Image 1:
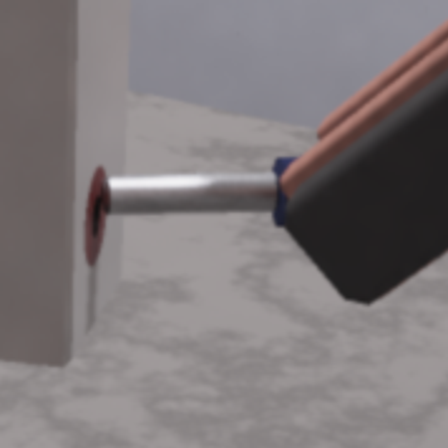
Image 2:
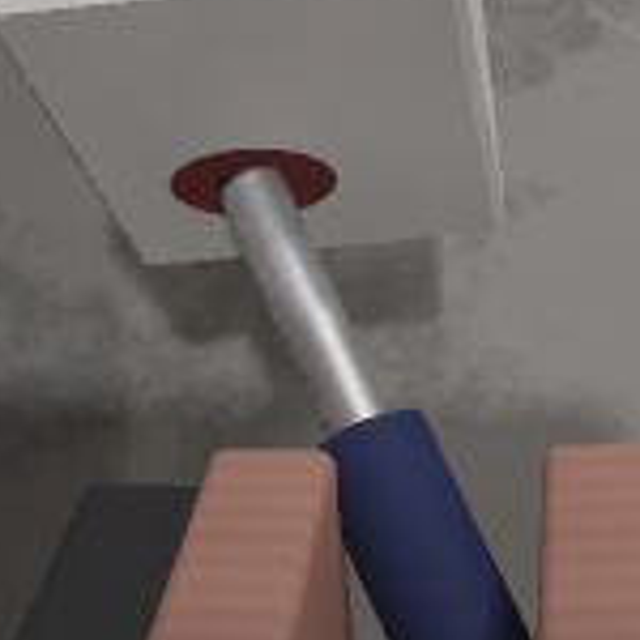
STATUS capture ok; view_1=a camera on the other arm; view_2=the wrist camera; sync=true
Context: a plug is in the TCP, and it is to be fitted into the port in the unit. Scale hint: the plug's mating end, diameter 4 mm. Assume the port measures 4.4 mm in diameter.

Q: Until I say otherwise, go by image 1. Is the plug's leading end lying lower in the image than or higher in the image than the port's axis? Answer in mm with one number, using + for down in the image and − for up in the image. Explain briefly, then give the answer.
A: Tip at [102, 195], port at [95, 216]
Gap along the axis ≈ 0.6 mm
Pushed straight in, it lands at [96, 195]
Its miss has a component of 21.4 px up in the image
Scale that way ≈ 9.96 px/mm
Offset = 21.4 / 9.96 = 2.1 mm
=> -2.1
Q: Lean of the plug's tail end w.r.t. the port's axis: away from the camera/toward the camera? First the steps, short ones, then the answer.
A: If it were straight, the plug would be seen about 78° from end-on
It's seen about 97° from end-on
Its tail end leans 97 - 78 = 19° away from the camera, so its tip points toward the camera
=> away
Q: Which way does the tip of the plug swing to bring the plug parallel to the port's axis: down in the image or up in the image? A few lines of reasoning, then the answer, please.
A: Tip at [102, 195]
10 mm back along its center line: [200, 193]
If it were straight, that would be at [200, 204]
The difference has a component of 10.5 px up in the image
At about 10.08 px/mm, that's 10.5 / 10.08 = 1.0 mm
Its tail end leans asin(1.0 / 10) = 6° that way, so its tip points down in the image
=> up
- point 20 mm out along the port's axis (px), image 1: [293, 234]
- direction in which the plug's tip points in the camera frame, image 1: [-1.00, 0.03, -0.05]
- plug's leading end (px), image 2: [248, 178]
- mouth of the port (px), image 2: [253, 183]
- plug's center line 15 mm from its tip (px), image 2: [345, 394]
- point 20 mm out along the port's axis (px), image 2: [269, 499]
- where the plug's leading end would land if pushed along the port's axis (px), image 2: [247, 169]
